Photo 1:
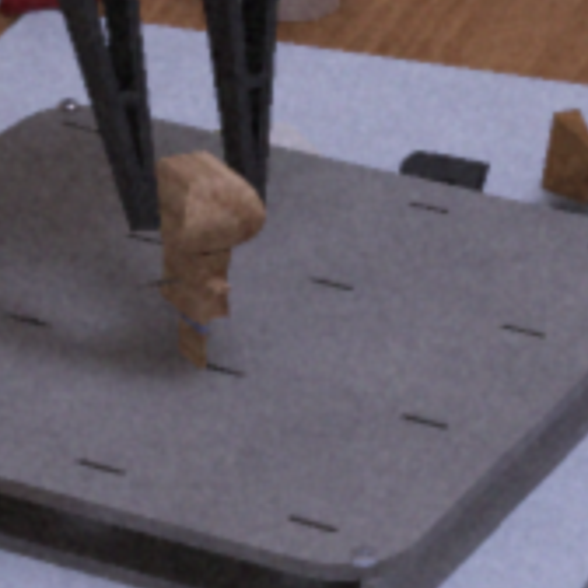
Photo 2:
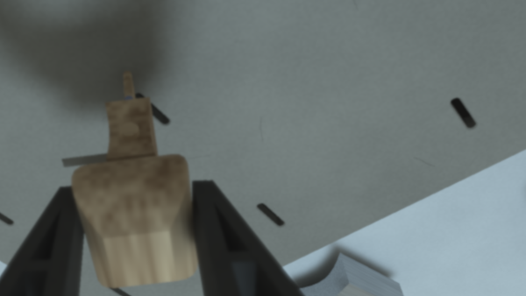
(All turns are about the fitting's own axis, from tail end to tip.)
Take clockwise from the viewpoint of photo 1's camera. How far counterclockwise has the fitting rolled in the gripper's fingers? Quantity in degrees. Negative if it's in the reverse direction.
5

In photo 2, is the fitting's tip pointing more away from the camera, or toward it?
away

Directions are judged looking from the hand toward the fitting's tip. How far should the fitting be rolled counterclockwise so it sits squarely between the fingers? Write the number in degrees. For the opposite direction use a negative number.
-5

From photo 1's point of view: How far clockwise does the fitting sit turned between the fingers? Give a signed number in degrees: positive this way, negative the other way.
-5
